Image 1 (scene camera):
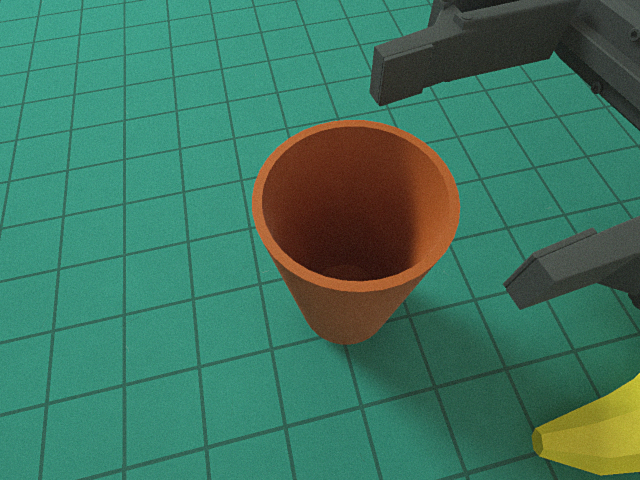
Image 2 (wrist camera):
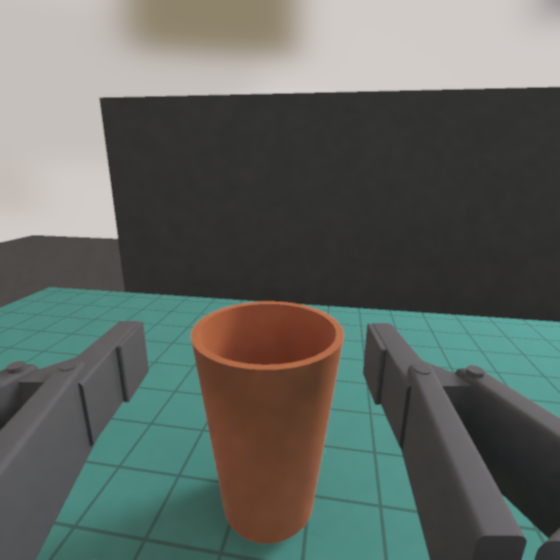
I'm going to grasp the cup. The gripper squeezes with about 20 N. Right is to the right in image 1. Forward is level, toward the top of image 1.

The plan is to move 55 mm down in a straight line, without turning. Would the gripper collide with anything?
No
